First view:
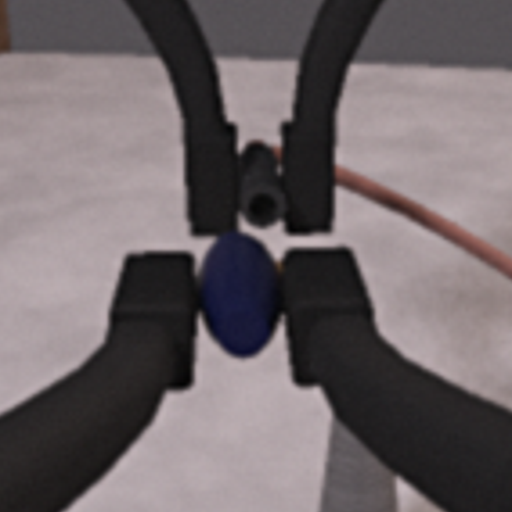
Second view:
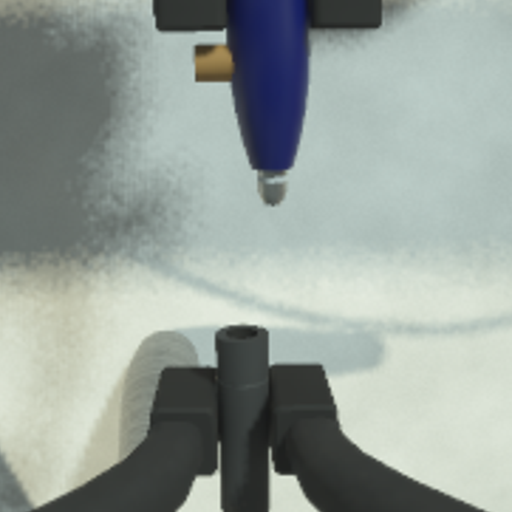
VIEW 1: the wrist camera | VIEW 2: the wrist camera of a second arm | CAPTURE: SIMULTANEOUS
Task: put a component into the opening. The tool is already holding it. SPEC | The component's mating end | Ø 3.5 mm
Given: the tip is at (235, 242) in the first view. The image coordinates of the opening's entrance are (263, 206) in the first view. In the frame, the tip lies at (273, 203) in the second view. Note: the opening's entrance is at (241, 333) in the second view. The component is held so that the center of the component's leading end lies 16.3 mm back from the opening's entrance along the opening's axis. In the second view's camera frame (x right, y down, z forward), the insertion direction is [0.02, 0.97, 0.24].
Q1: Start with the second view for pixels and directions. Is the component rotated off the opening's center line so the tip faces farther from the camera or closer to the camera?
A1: farther
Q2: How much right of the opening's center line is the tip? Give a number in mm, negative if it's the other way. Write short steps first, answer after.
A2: Tip at (273, 203), opening at (241, 333)
Gap along the axis ≈ 16.3 mm
Pushed straight in, it lands at (274, 333)
Its miss has a component of 32.7 px right
Scale that way ≈ 8.11 px/mm
Offset = 32.7 / 8.11 = 4.0 mm
Final answer: +4.0
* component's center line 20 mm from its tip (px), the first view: (239, 288)
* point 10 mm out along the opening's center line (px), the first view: (265, 229)
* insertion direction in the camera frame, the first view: [0.00, -0.25, 0.97]
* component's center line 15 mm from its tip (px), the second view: (269, 76)
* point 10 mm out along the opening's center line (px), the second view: (240, 254)
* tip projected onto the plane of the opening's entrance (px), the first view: (234, 204)
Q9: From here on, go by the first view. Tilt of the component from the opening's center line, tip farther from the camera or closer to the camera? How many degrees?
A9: 5° farther
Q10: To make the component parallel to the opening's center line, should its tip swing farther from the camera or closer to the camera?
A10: closer
